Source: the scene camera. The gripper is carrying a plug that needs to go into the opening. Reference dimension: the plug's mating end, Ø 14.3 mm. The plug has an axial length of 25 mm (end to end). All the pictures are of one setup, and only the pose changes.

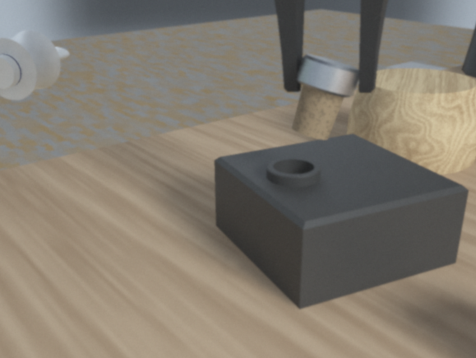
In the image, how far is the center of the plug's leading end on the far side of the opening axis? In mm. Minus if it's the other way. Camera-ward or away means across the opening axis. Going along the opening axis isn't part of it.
-0.4
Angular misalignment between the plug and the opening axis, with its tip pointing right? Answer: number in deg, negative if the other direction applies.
-15.1
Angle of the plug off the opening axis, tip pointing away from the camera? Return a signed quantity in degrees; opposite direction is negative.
-7.1
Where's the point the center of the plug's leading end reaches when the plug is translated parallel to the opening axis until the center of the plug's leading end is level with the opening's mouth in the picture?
(308,167)
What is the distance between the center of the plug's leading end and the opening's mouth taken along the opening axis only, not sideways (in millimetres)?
12.6 mm

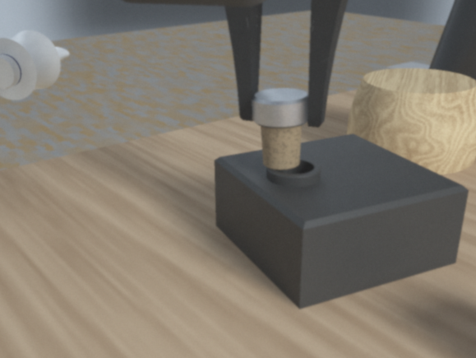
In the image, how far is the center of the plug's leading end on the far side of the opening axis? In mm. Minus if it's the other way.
2.6
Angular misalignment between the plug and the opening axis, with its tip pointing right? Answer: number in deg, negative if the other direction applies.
1.7
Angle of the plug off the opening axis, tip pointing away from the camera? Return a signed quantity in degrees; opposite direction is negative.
0.0
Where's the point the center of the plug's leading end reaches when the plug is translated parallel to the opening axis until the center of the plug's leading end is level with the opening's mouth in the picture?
(281,163)
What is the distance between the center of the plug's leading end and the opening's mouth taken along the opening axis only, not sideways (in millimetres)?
0.3 mm

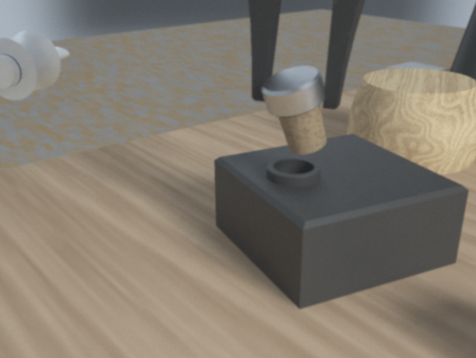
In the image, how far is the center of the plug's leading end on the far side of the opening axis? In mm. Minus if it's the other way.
-2.6
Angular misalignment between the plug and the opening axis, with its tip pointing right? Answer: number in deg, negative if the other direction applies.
15.4
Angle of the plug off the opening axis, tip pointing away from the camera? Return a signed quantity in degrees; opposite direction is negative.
9.8
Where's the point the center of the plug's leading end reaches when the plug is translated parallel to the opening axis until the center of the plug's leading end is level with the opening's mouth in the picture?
(306,169)
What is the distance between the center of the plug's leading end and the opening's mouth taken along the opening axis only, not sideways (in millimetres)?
9.3 mm

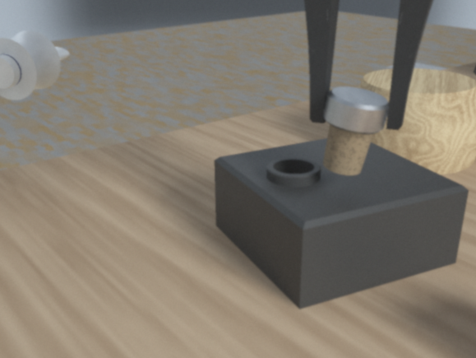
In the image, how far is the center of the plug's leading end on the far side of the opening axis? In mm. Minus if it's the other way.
-7.5
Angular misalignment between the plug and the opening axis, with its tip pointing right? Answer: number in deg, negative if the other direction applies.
-9.0
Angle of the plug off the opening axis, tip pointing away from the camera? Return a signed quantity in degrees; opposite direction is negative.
2.2
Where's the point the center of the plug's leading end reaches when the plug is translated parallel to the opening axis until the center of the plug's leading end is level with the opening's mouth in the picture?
(341,176)
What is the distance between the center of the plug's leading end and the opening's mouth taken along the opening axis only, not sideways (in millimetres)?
3.6 mm

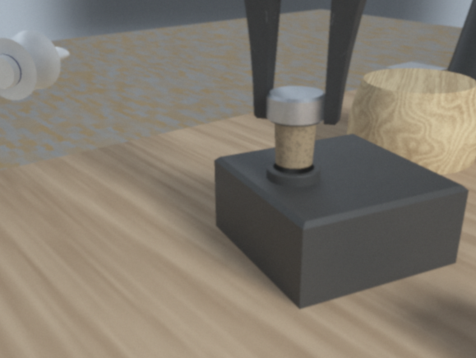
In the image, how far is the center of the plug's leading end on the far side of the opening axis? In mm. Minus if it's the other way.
0.0
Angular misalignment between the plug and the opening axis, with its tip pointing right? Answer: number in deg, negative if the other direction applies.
0.0
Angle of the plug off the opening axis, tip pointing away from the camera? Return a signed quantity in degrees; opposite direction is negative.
0.0
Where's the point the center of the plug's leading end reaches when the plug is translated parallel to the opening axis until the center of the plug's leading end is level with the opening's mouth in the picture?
(293,166)
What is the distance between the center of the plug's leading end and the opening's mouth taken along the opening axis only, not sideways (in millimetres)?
1.8 mm
